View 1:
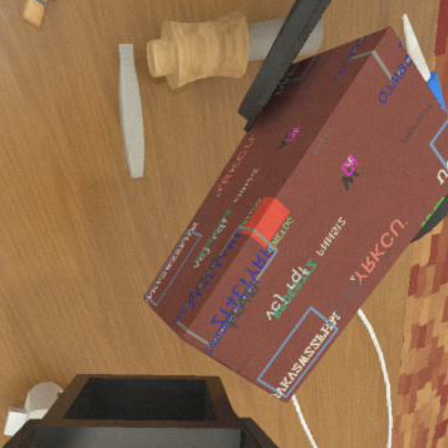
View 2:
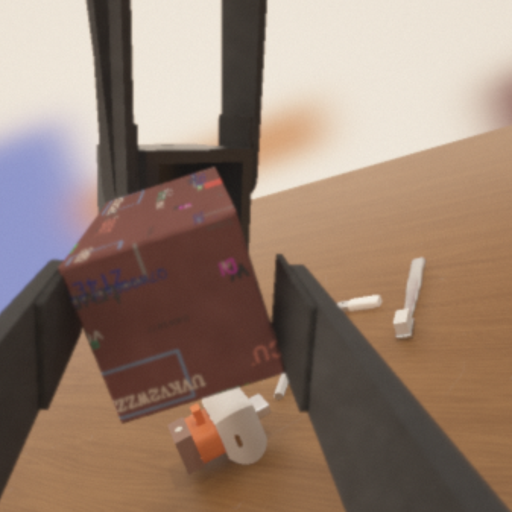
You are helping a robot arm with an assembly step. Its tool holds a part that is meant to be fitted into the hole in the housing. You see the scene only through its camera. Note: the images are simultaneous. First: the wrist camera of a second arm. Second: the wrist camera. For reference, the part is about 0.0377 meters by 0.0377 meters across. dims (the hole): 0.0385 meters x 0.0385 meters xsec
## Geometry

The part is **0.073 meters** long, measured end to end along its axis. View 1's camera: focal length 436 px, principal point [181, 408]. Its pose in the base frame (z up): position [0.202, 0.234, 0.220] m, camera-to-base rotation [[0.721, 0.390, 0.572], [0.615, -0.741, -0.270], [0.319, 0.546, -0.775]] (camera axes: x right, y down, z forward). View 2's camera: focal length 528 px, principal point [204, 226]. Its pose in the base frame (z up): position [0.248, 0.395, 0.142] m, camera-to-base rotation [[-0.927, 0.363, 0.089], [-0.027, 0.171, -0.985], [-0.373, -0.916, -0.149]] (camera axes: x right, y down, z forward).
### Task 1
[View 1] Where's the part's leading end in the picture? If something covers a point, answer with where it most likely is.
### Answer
[210, 349]

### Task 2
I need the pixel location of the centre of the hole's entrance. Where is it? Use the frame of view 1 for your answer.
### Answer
[144, 396]

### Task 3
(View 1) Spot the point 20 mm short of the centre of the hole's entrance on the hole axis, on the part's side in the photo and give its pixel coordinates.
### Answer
[144, 326]

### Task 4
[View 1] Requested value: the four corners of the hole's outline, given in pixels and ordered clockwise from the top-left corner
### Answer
[89, 377], [206, 379], [217, 421], [61, 419]

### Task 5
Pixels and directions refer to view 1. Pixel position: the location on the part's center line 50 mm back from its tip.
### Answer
[319, 191]

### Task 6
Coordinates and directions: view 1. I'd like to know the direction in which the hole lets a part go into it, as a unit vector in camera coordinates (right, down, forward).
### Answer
[-0.02, 0.94, 0.33]

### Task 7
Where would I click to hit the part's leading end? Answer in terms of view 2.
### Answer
[178, 236]

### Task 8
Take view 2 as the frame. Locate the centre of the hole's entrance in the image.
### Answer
[202, 213]

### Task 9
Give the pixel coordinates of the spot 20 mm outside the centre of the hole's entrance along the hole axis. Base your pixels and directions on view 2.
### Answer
[234, 222]

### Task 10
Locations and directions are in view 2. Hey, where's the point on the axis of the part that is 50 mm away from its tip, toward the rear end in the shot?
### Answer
[177, 285]

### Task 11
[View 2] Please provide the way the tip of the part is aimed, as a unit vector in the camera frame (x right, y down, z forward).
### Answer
[-0.04, -0.23, 0.97]

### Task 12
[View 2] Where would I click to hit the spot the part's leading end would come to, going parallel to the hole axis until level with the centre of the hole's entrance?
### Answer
[159, 229]

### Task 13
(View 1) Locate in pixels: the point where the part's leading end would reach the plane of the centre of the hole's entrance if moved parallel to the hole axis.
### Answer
[208, 392]

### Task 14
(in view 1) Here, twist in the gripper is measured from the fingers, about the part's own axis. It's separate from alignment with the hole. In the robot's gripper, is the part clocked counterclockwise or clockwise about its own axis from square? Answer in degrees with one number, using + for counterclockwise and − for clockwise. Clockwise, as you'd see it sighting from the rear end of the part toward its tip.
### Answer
19.8

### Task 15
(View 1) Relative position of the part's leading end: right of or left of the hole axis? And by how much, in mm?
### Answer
right, 18.8 mm

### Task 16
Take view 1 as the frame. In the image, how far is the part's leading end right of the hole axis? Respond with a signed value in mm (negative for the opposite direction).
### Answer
18.8

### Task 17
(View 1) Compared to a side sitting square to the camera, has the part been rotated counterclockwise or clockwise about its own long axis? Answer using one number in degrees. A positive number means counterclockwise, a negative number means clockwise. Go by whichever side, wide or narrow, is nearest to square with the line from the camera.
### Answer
29.9

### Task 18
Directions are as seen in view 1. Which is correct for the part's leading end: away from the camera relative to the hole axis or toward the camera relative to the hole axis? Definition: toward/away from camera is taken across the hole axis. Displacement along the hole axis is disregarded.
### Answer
away

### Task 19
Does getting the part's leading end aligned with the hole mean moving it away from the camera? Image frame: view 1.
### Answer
no

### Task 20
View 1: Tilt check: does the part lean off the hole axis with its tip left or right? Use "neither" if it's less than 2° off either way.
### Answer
left

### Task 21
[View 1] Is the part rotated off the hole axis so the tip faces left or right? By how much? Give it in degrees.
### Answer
left, 32.6°

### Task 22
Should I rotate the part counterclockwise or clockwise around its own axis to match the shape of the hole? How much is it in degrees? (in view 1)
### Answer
clockwise, 19.8°

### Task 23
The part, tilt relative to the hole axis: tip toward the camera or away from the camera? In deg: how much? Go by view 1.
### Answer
toward, 3.1°

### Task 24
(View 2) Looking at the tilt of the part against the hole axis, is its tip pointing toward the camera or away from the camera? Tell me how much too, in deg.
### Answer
away, 30.6°

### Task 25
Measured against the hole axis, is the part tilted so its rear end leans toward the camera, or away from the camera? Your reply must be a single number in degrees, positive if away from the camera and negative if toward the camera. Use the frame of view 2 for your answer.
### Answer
-30.6

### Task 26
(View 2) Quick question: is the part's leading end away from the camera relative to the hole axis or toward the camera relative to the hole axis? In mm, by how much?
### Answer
toward, 16.4 mm

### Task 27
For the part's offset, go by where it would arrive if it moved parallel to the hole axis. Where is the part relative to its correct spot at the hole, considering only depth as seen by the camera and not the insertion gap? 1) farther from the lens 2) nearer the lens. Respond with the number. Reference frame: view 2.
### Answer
2
